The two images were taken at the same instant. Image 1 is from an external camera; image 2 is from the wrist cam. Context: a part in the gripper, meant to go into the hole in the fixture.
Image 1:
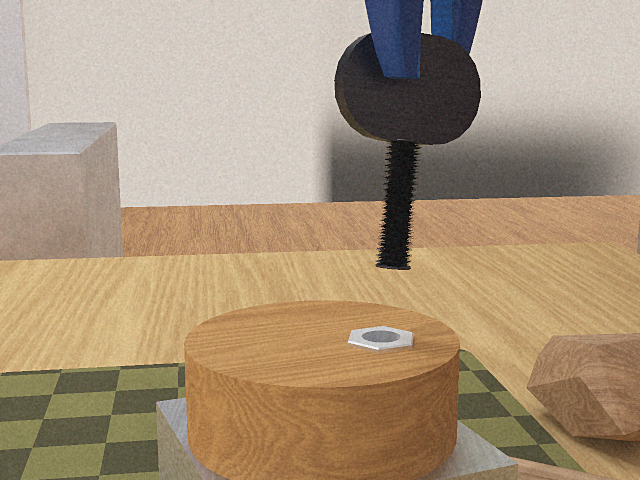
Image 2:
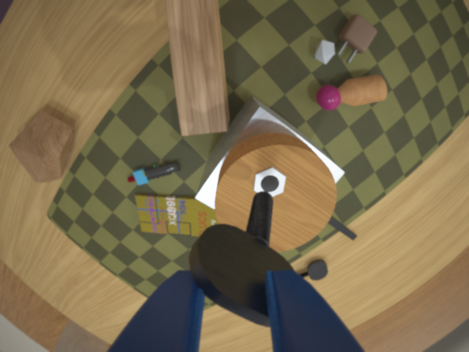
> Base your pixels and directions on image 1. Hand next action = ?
Swing the part's rear end 4° to the left and 9° nearer to the camera, pivoting on its tip. Move the part 3 mm to the left and 5 mm nearer to the camera. Then slide it straight in.
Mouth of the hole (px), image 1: (381, 336)
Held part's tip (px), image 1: (392, 268)
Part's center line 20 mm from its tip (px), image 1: (399, 193)
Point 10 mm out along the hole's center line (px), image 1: (381, 300)
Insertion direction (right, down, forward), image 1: [0.00, 0.98, 0.21]
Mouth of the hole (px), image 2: (269, 183)
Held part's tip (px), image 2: (263, 199)
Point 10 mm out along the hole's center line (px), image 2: (272, 192)
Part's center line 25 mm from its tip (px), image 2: (258, 231)
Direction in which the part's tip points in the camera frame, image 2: [0.18, -0.43, 0.89]
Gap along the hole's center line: 18 mm
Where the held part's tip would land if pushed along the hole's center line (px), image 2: (259, 183)
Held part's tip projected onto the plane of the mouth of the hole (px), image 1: (391, 331)
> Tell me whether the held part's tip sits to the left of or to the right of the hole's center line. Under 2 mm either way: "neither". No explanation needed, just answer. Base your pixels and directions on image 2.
Left
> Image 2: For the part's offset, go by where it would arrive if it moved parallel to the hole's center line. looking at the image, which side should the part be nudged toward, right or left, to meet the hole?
right
